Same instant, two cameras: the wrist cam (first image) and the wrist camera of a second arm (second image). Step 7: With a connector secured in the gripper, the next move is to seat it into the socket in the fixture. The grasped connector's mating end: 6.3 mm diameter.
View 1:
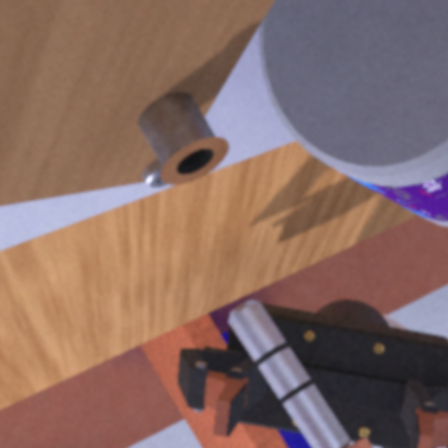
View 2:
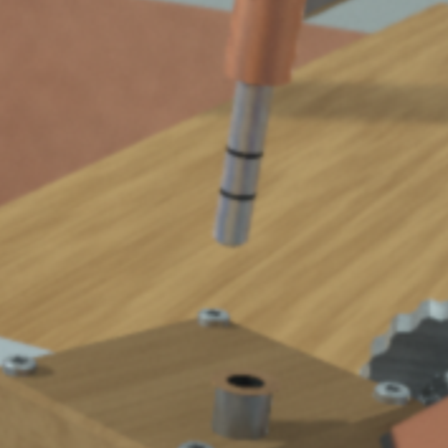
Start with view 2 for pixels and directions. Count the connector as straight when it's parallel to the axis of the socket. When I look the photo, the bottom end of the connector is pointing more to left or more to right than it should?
left
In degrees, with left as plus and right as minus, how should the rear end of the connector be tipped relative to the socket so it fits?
+2.4°
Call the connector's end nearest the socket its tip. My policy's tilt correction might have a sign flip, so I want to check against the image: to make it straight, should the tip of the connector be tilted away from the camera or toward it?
The tip should be tilted toward the camera.
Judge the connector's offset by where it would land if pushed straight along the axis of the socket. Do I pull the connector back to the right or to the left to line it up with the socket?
right
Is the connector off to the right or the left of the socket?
It's off to the left.
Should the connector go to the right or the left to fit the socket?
It should go to the right.
